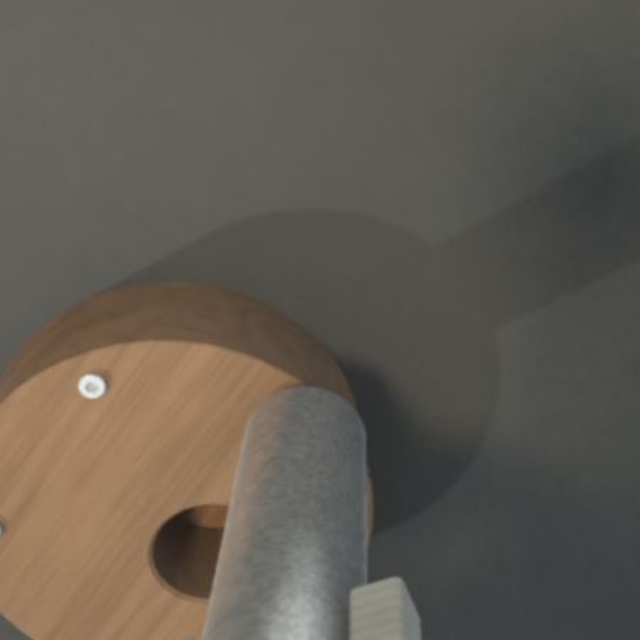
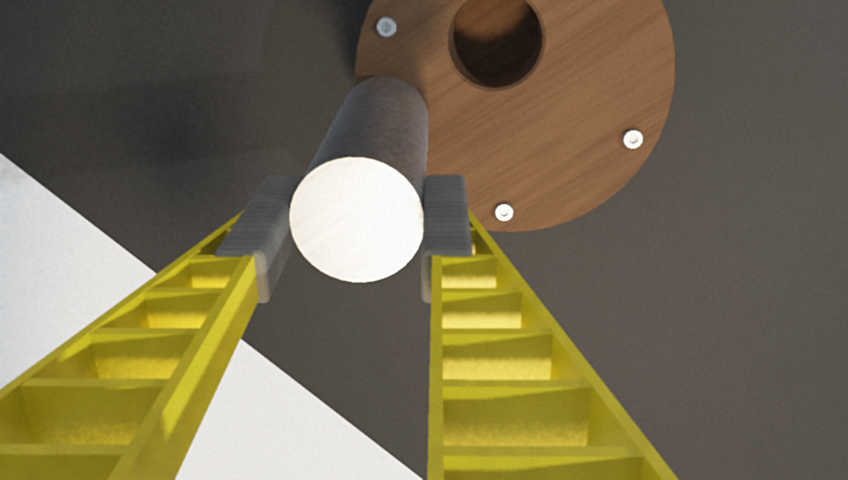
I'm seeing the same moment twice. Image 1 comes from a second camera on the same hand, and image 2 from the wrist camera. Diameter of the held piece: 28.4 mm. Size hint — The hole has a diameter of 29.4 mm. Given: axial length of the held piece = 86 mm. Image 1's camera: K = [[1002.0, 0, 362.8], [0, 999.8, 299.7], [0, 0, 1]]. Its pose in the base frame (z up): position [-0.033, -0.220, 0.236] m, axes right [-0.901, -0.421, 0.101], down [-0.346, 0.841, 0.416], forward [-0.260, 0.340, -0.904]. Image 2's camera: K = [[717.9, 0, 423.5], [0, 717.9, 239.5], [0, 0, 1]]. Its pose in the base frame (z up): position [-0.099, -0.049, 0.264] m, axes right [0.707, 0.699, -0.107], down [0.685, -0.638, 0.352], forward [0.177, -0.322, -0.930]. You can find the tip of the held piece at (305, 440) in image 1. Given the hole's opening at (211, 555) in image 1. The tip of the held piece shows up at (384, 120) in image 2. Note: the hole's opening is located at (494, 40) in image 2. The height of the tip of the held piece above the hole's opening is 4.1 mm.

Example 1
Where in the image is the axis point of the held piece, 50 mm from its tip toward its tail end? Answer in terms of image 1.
(291, 580)
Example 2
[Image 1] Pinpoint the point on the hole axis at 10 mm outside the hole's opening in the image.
(210, 582)
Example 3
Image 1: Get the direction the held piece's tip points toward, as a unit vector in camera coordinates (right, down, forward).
[0.00, -0.40, 0.92]
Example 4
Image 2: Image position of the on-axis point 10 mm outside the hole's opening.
(494, 43)
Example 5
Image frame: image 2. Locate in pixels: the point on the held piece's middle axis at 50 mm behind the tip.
(371, 169)
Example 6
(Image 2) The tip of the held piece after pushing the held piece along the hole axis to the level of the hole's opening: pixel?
(386, 118)
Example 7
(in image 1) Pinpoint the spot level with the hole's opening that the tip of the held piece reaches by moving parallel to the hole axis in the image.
(304, 430)
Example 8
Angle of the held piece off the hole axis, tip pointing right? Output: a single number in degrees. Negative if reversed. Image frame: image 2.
-5
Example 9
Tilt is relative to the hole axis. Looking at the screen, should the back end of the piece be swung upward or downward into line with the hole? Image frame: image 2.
upward
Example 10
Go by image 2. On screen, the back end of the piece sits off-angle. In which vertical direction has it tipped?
Down
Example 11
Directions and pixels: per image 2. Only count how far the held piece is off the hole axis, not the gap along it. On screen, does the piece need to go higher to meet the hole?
Yes
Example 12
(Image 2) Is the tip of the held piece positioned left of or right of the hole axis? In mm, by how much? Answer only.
left, 34.3 mm
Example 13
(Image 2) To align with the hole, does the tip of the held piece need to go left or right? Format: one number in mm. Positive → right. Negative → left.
34.3
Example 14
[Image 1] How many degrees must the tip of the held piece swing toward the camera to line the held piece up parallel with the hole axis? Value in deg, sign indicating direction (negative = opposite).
1
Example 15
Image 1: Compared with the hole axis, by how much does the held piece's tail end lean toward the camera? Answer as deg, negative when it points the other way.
1
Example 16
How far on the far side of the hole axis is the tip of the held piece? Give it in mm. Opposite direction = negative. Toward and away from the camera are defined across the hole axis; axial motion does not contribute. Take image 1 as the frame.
-35.8
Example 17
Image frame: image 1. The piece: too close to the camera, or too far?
Too close
